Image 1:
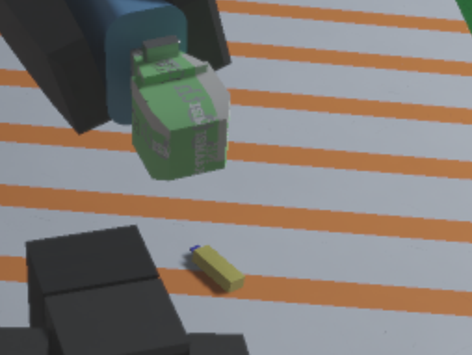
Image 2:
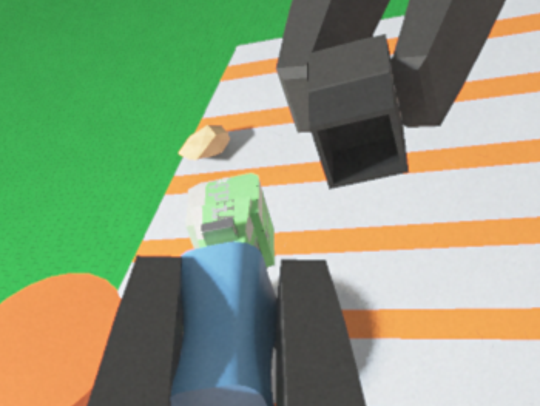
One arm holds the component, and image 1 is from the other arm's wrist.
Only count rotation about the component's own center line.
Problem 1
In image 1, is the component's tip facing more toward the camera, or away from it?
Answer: Toward

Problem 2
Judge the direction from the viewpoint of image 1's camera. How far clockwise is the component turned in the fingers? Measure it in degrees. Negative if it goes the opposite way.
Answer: 16

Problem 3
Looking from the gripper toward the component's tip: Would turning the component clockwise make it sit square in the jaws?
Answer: Yes
